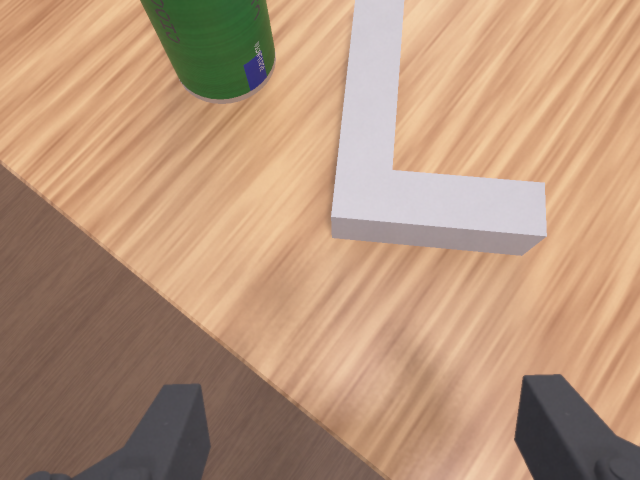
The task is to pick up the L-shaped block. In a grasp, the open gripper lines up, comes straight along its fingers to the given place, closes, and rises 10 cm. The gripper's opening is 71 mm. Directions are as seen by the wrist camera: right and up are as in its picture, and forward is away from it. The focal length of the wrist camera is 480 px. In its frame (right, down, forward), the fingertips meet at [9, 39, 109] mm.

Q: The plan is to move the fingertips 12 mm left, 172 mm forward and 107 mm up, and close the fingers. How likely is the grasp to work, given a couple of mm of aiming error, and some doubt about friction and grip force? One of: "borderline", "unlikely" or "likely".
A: unlikely
